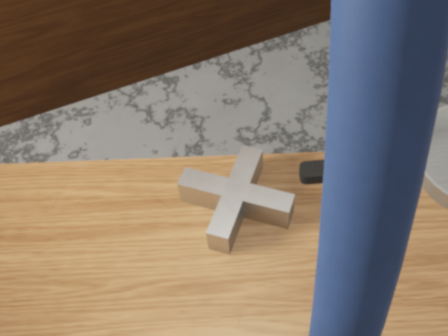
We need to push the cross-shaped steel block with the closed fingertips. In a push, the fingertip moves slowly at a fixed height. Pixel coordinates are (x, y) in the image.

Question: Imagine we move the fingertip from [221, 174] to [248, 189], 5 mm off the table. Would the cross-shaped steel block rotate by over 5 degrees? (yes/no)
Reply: yes
